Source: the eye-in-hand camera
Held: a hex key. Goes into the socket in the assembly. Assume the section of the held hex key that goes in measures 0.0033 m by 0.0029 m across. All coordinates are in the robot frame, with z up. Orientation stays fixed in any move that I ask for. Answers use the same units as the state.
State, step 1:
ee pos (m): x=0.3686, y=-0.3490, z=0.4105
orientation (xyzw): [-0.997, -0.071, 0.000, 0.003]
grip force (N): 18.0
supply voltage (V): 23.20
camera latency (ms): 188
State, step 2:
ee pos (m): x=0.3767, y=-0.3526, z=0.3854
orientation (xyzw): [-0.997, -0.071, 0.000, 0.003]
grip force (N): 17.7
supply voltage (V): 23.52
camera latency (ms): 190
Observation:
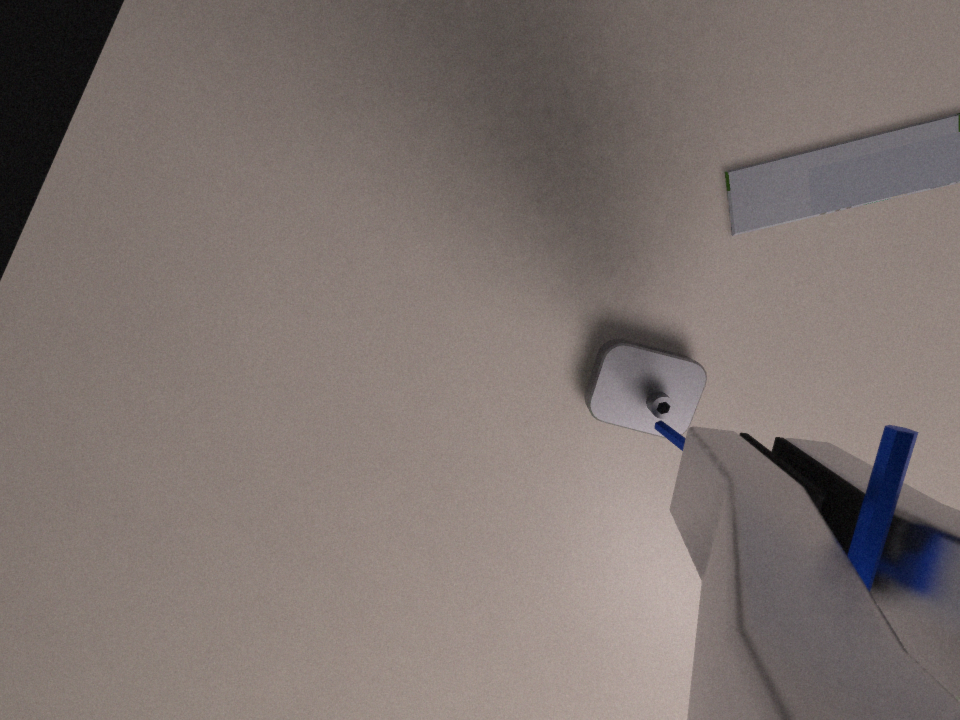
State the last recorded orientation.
[-0.997, -0.071, 0.000, 0.003]
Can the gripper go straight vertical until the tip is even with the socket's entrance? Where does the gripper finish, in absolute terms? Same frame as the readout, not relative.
x=0.3767, y=-0.3526, z=0.3837
